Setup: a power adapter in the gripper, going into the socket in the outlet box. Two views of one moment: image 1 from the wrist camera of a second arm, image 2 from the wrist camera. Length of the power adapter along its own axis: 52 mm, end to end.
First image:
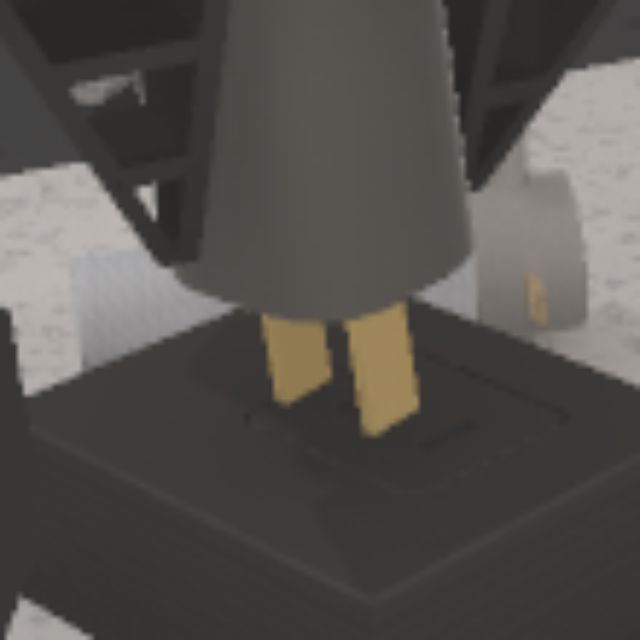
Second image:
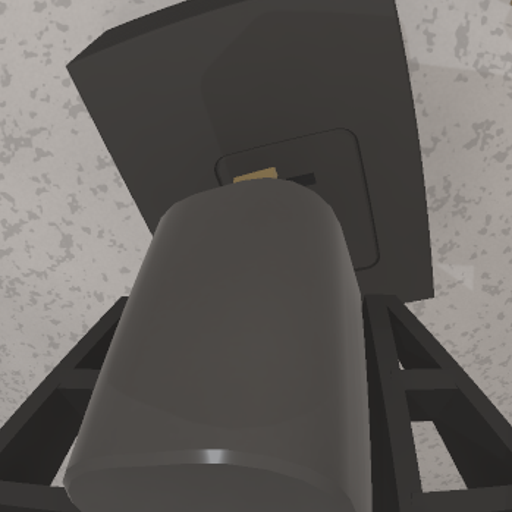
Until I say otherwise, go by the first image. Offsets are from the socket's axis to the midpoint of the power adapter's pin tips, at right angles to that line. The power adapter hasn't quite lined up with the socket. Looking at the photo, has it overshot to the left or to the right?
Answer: It has overshot to the left.
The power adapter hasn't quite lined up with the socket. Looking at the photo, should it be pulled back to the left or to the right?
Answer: It should be pulled back to the right.
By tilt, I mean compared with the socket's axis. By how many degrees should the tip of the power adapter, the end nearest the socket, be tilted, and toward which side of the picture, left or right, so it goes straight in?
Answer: 4° to the left
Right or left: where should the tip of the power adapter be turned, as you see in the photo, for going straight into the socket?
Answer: left
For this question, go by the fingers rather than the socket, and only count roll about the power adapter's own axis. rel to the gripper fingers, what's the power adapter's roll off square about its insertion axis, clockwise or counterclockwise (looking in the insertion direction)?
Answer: counterclockwise
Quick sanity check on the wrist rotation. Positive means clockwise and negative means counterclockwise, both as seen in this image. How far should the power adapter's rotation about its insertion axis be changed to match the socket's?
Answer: 3°
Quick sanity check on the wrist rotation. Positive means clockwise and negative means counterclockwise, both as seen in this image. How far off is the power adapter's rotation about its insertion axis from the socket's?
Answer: -3°
